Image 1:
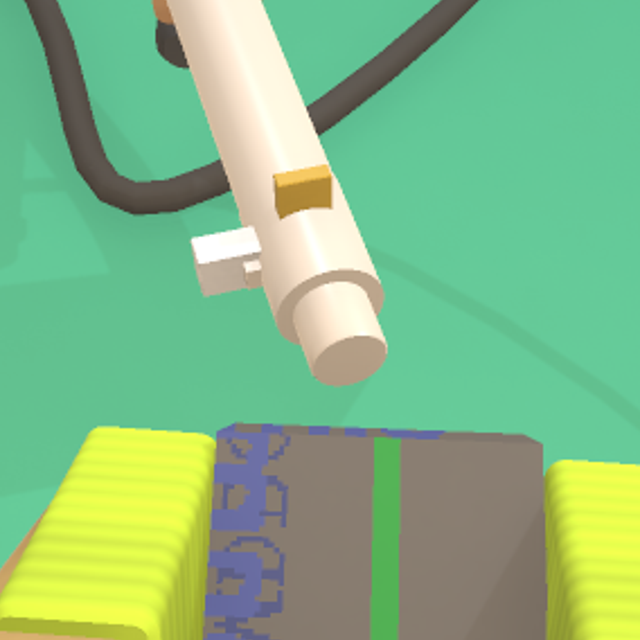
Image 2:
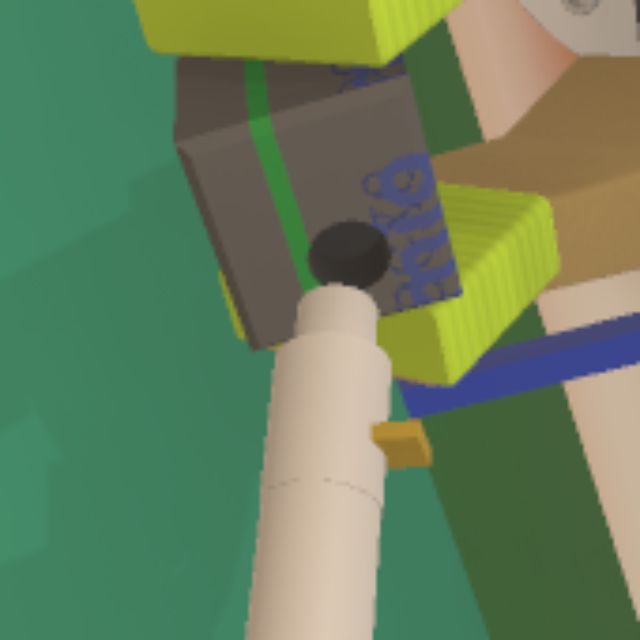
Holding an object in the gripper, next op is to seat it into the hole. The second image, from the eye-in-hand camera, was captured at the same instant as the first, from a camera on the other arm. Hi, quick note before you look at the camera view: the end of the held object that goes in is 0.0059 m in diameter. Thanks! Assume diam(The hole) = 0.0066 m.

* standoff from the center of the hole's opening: 8.3 mm
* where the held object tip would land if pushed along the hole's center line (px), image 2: (329, 248)
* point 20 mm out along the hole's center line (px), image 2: (376, 413)
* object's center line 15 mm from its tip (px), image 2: (322, 486)
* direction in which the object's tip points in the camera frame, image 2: [0.11, -0.85, 0.51]

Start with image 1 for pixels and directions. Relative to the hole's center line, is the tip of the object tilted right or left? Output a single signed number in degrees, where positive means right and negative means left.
18

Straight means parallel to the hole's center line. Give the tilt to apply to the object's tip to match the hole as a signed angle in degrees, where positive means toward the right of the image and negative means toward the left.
-18°
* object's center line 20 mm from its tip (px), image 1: (279, 174)
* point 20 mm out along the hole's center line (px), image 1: (338, 209)
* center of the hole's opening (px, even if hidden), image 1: (329, 462)
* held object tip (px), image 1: (350, 361)

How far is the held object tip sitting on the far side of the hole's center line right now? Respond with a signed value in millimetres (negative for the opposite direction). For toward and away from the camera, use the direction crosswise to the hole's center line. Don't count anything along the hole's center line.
1.3
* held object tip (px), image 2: (338, 307)
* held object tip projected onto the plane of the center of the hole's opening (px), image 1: (347, 469)

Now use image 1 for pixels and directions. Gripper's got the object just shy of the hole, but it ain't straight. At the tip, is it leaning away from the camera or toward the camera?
Toward
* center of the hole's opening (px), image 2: (349, 257)

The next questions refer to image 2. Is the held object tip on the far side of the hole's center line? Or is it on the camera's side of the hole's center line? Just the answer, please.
camera's side
